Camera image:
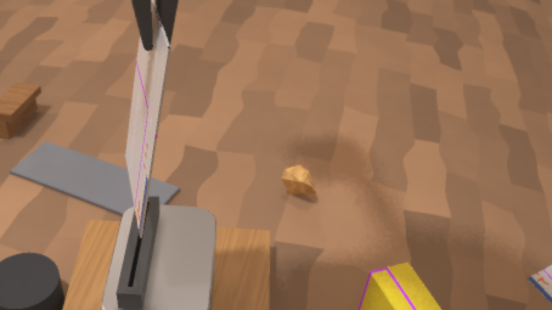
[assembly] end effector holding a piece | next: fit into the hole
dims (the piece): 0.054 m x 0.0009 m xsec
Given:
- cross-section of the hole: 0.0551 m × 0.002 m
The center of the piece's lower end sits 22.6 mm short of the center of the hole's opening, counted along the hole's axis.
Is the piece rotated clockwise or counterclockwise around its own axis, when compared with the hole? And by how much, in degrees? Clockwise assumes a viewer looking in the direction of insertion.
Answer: counterclockwise, 15°
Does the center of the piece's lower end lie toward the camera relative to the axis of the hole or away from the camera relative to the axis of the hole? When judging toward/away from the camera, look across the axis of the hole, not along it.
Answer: away
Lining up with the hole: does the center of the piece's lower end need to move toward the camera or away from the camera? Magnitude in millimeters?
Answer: toward, 6.3 mm
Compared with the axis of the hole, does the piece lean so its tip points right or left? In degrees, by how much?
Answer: left, 9°
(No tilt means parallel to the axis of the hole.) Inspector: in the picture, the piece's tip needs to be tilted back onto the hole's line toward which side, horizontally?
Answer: Right
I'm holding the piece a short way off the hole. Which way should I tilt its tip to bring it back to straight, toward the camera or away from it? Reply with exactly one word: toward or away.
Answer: toward
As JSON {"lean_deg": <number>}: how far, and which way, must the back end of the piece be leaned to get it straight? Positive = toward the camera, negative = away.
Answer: {"lean_deg": -2}
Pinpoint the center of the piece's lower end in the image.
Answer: (133, 194)
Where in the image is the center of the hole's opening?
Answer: (139, 241)
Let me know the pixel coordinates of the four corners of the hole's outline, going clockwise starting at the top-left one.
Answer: (145, 202), (149, 202), (132, 285), (128, 285)
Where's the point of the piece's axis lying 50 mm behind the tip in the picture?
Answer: (145, 97)
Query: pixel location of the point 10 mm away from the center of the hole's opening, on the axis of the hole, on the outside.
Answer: (137, 224)
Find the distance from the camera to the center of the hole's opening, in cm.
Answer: 28.9 cm
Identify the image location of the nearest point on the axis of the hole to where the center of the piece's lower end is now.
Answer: (136, 203)
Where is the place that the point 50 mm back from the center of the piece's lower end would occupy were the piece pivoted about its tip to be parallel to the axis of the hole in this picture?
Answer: (125, 95)
